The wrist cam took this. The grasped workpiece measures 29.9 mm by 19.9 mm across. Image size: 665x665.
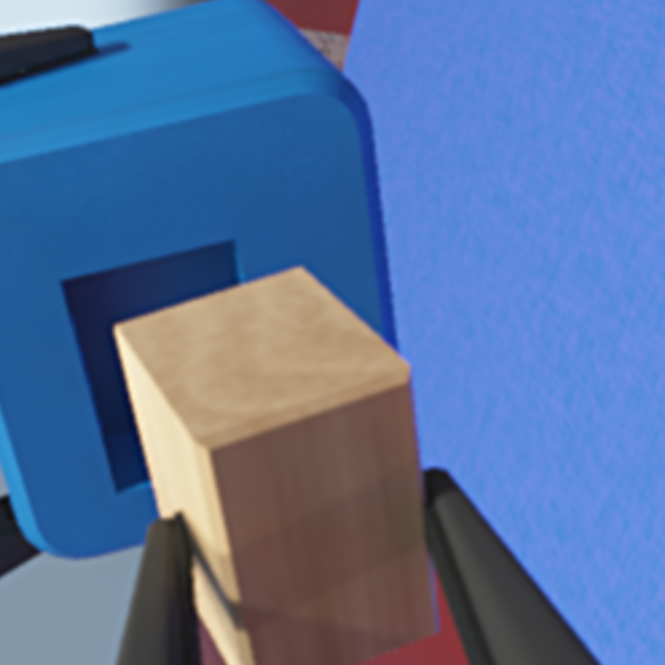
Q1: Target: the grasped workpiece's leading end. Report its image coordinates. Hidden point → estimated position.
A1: (231, 418)
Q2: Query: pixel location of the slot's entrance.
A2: (173, 372)
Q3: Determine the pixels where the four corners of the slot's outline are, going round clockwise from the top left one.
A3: (59, 280), (235, 238), (275, 454), (116, 494)
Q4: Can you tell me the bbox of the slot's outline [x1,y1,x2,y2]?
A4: [59, 238, 275, 494]
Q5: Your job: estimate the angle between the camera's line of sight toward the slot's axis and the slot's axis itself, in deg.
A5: 28.7
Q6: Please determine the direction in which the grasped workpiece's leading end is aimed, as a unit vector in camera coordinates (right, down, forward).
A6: [-0.33, -0.44, 0.83]
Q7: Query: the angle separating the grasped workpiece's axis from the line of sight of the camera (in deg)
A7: 33.7
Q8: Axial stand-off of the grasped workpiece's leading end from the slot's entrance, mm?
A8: 28.6 mm
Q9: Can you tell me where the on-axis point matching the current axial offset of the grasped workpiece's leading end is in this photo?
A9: (212, 492)
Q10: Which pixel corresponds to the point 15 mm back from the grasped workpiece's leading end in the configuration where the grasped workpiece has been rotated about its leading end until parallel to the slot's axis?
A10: (261, 495)
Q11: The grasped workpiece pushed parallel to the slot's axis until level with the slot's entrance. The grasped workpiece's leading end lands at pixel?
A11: (188, 307)
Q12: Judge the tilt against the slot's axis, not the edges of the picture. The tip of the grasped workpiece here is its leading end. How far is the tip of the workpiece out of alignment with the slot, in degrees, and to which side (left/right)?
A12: 8.8 degrees, left
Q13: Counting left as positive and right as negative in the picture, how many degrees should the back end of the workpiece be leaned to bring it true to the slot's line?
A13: 8.8°
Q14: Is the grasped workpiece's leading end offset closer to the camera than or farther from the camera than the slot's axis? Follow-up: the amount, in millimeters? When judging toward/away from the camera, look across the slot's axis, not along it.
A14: 8.1 mm closer
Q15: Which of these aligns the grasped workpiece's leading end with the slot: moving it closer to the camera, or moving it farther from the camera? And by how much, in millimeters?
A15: 8.1 mm farther
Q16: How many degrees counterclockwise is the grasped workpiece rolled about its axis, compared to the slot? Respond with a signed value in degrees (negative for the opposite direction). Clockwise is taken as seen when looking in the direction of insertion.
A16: 0.0
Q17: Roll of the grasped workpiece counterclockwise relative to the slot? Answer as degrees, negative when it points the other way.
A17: 0.0
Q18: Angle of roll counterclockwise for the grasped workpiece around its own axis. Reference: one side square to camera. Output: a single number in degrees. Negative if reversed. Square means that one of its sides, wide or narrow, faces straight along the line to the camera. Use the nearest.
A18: -21.9
